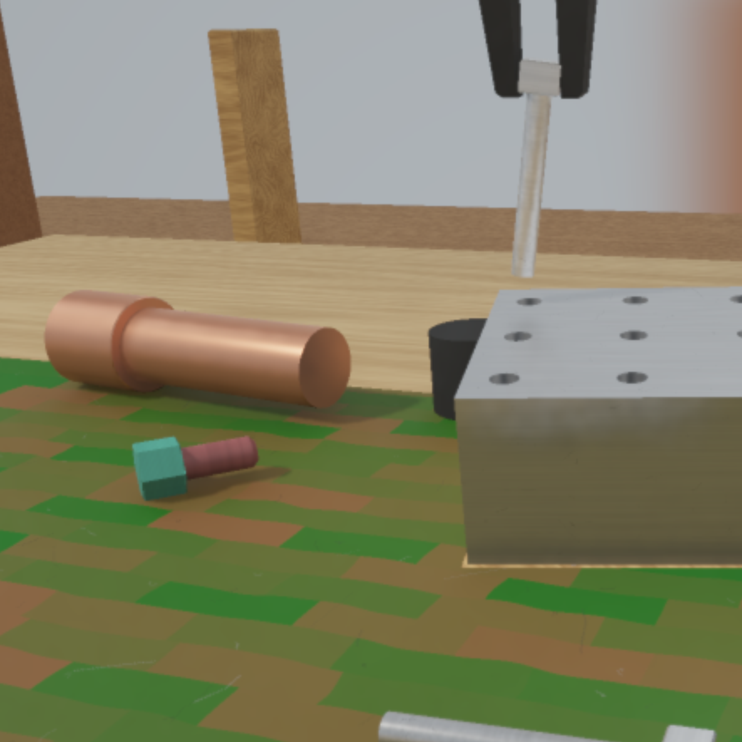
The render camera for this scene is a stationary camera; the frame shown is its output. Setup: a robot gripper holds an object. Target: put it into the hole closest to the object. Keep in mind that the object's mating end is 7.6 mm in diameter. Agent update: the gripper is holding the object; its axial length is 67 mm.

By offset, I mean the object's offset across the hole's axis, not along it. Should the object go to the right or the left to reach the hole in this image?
The right
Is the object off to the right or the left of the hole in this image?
The left
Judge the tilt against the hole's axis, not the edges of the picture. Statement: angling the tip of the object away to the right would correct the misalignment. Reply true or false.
true
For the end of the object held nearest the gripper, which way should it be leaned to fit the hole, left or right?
left
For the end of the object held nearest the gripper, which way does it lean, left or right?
right
